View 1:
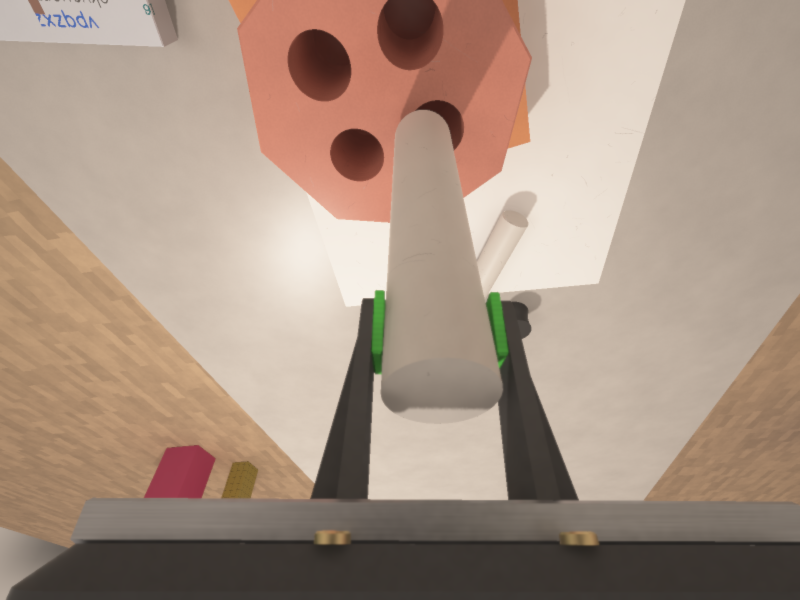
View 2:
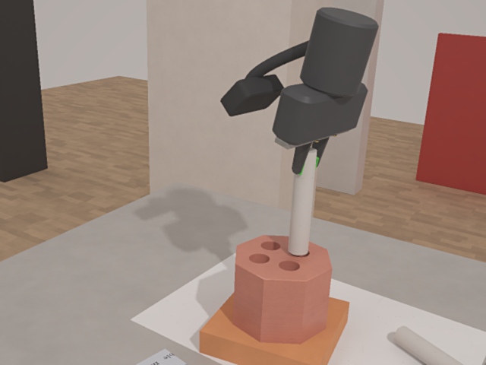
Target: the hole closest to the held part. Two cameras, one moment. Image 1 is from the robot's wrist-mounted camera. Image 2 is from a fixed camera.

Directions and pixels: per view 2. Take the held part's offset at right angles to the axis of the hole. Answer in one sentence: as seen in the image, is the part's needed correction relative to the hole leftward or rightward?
Its needed correction is rightward.
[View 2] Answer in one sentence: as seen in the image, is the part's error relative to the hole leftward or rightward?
Its error is leftward.
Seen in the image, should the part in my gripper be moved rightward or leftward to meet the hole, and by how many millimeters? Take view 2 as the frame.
Rightward, 2.0 mm
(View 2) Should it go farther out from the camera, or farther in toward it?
Farther out from the camera, 5.8 mm.
